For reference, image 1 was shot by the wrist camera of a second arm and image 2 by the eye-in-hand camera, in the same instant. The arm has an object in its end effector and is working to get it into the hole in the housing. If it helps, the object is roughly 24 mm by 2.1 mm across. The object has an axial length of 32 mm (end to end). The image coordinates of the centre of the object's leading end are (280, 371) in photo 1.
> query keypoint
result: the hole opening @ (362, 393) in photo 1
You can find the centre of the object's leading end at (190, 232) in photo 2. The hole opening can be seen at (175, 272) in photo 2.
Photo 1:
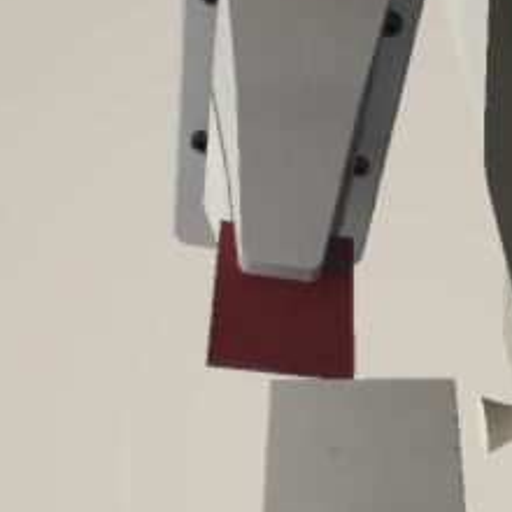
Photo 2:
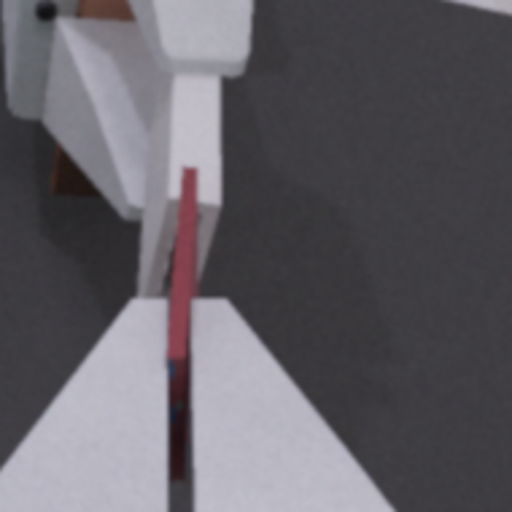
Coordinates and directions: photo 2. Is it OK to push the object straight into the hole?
Not yet. Twist the object 11° clockwise, as seen from its tail end. Shift the object 1.9 mm to the left and 13.1 mm away from the viewer. Then guide it straight in.
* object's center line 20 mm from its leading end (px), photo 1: (284, 281)
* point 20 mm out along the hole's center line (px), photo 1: (361, 303)
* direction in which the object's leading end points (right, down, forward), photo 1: [0.02, 0.84, -0.55]
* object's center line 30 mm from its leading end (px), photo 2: (177, 409)
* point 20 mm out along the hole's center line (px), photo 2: (171, 380)
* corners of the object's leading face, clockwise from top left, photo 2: (182, 165), (198, 165), (197, 292), (183, 291)
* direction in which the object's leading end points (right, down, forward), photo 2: [0.10, -0.69, 0.72]
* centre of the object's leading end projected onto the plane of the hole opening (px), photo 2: (190, 208)
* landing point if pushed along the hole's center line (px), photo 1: (279, 393)

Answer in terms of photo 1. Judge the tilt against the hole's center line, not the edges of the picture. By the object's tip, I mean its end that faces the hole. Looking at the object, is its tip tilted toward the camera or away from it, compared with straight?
away

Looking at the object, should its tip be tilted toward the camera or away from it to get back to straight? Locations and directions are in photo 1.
toward

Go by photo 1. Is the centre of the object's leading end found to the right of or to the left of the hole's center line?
left

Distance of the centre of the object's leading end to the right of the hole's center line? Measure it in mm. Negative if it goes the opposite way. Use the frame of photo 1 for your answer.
-13.2
